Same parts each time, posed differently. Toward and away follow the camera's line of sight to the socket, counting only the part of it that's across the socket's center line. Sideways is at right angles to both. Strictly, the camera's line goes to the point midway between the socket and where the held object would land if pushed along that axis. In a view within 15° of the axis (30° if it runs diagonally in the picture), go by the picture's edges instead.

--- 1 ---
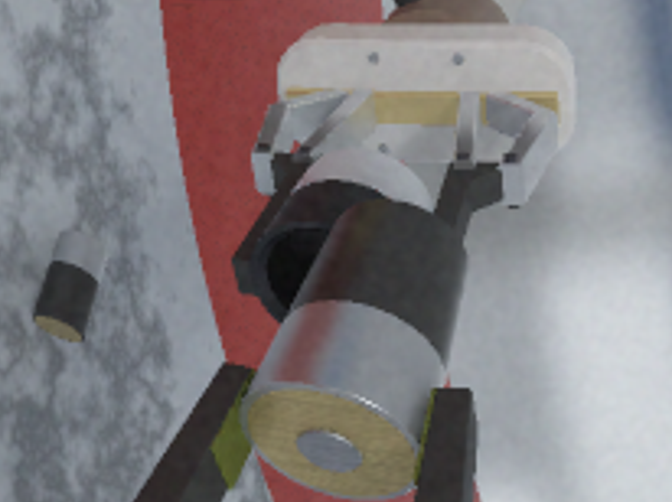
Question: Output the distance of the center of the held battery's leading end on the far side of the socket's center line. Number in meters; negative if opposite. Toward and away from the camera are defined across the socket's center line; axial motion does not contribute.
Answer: -0.0212
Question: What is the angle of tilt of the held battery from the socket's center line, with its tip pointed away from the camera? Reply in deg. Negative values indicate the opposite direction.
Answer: -3
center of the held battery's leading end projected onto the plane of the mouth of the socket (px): (400, 251)

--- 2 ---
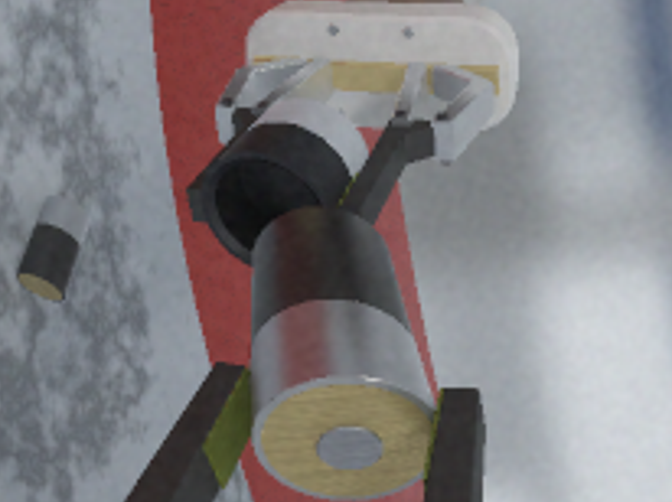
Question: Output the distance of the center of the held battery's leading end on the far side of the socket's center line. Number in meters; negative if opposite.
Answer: -0.0218
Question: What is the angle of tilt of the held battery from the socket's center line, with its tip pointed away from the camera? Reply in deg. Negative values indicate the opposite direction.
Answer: 11
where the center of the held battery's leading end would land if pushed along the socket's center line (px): (355, 202)

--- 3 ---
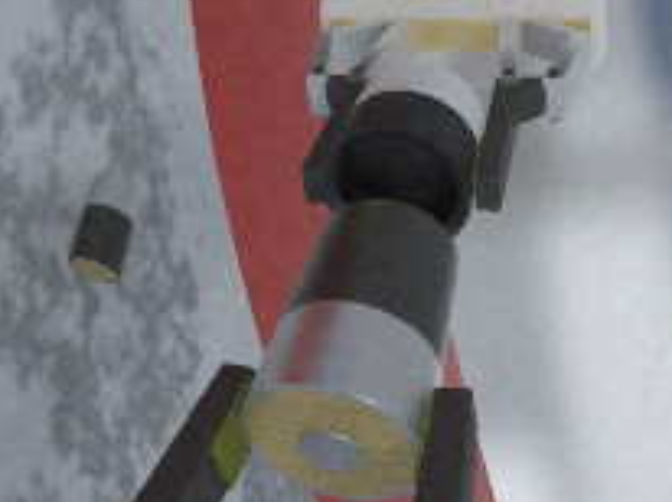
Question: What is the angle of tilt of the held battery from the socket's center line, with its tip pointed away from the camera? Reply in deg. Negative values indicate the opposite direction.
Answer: 1
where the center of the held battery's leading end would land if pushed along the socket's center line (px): (410, 193)

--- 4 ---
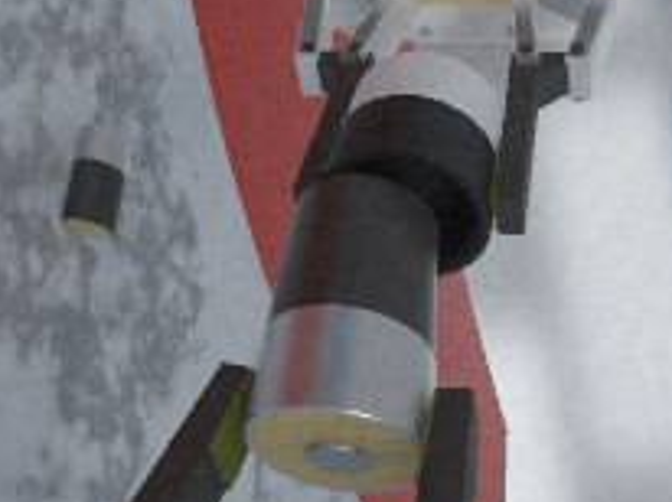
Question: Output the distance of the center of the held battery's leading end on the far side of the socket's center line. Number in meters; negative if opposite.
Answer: 0.0028
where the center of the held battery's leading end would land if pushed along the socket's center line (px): (369, 218)

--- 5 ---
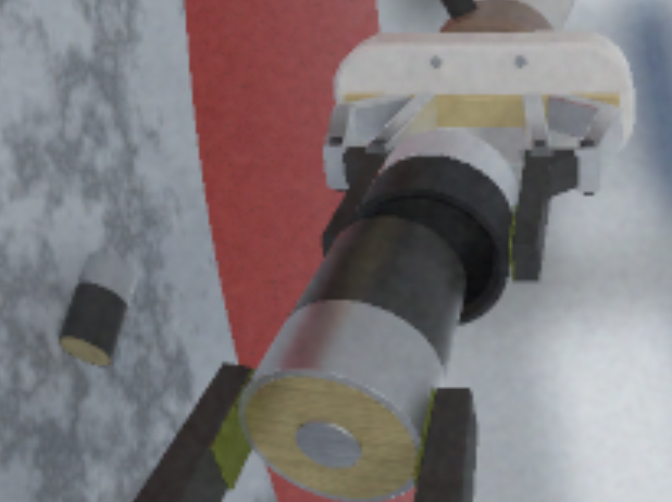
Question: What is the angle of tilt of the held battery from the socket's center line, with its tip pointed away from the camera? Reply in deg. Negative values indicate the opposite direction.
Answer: 0
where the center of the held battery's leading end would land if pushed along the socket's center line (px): (403, 259)

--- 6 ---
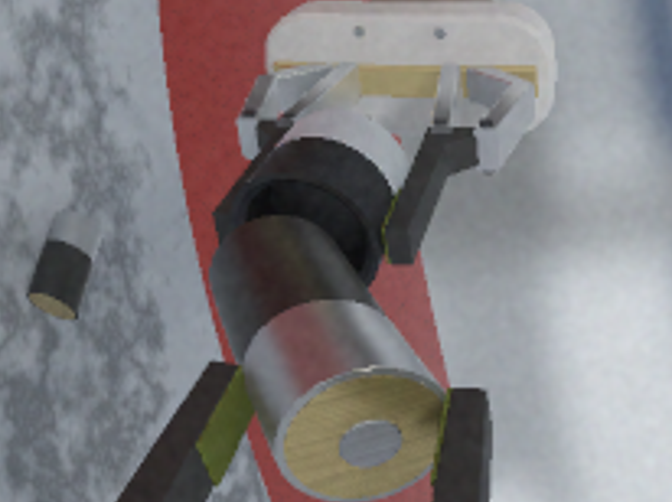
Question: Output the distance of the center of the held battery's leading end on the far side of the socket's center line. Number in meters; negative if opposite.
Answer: -0.0026
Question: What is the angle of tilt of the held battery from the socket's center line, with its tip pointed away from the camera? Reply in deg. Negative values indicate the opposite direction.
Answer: 21
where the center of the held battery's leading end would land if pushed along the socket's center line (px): (303, 233)

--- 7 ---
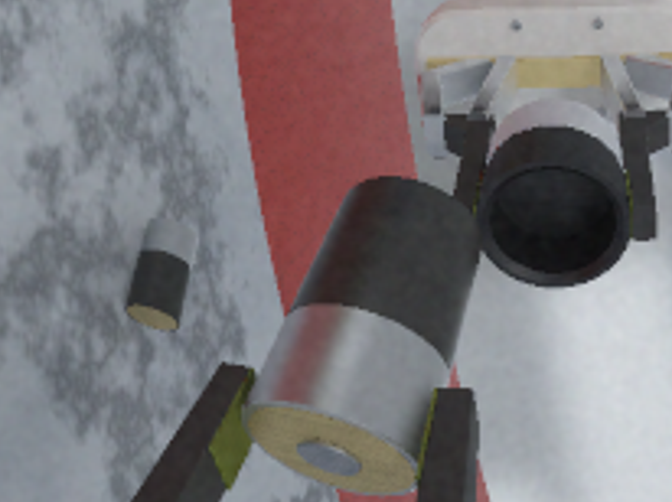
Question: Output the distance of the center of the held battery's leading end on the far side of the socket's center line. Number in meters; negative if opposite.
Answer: -0.0089
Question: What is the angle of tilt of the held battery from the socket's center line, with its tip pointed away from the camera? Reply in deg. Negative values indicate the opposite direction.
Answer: -14
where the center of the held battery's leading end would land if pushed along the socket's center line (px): (430, 174)

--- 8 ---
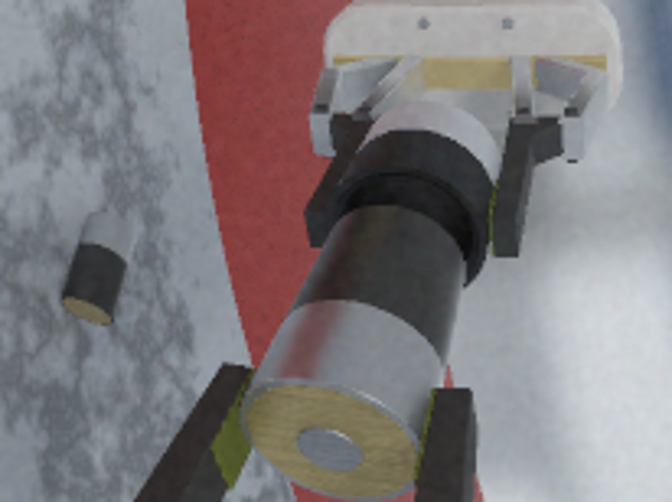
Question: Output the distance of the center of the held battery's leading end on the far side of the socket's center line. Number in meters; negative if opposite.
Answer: 0.0000
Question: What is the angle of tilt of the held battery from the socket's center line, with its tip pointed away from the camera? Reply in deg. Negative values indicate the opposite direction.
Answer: 0
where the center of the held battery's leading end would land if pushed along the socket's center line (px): (404, 237)
